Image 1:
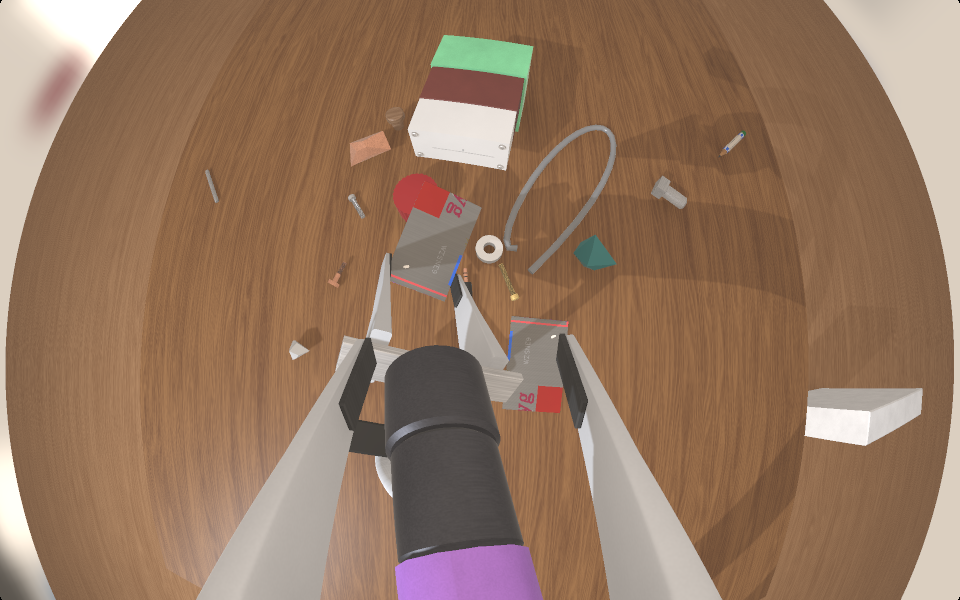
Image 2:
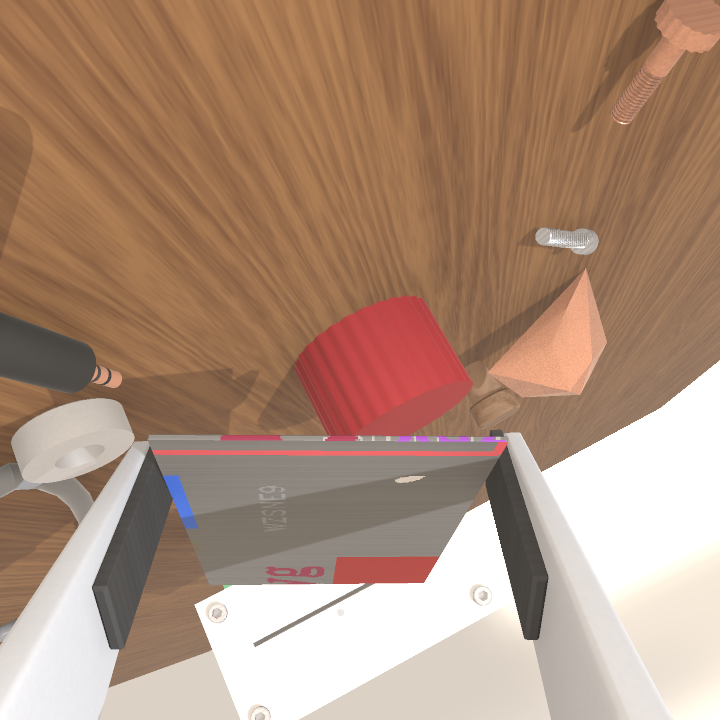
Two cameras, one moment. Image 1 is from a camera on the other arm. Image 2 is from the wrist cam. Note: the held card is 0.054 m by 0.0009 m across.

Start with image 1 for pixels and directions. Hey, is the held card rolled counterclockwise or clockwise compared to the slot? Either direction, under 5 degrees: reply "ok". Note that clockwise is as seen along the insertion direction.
Clockwise

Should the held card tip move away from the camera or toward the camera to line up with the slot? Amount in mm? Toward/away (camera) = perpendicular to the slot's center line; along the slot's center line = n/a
Toward, 4.7 mm

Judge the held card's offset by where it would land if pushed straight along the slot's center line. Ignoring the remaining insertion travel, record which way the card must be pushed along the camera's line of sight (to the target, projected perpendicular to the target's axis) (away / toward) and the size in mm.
Toward, 4.7 mm

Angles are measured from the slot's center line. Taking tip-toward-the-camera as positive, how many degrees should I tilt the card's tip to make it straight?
-10 degrees

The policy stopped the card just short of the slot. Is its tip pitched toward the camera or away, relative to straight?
Its tip is pitched toward the camera.
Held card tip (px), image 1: (453, 194)
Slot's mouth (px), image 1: (463, 152)
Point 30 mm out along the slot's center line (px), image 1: (455, 181)
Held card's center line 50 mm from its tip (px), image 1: (431, 249)
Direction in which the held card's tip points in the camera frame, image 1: [0.36, -0.93, 0.01]
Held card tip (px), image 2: (318, 582)
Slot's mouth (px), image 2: (335, 601)
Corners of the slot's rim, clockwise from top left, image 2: (255, 641), (410, 559), (413, 563), (257, 645)
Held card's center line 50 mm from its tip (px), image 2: (324, 517)
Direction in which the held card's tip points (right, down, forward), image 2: [-0.07, 0.52, 0.85]
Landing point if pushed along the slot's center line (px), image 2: (326, 588)
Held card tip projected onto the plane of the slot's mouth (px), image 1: (464, 155)

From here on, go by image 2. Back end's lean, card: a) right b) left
a

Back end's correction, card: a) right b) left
b
